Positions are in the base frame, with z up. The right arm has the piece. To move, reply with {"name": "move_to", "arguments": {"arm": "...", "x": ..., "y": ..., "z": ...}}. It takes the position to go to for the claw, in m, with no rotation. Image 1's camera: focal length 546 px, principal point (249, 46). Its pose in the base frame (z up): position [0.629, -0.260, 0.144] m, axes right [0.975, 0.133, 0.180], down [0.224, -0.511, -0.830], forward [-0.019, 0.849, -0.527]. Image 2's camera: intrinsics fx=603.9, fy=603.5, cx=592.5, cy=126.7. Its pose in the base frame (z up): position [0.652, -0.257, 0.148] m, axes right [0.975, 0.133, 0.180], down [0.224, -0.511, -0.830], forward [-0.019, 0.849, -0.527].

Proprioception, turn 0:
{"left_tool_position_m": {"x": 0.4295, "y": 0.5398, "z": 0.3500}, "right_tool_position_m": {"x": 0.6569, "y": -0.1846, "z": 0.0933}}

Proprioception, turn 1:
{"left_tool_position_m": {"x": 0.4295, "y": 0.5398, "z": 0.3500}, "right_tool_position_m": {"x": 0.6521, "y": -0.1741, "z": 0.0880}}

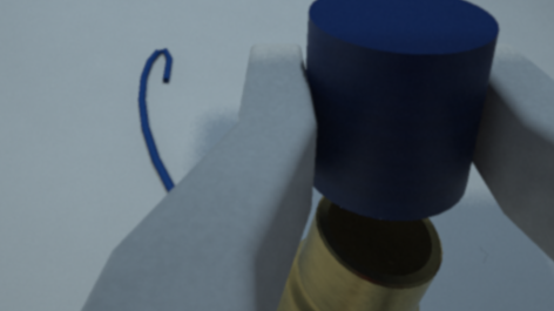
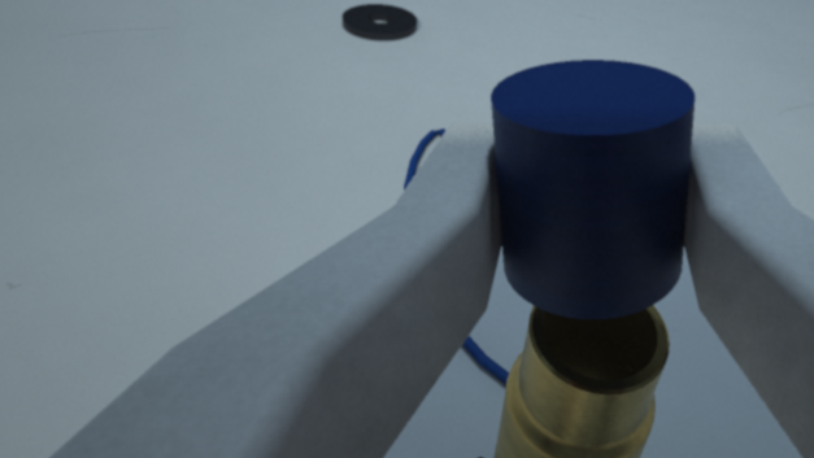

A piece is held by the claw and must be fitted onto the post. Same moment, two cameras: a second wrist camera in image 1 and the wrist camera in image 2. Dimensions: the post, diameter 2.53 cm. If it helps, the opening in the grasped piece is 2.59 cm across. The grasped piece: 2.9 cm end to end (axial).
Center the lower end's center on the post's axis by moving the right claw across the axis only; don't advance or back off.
{"name": "move_to", "arguments": {"arm": "right", "x": 0.6563, "y": -0.1748, "z": 0.0880}}
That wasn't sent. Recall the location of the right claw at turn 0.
{"x": 0.6569, "y": -0.1846, "z": 0.0933}
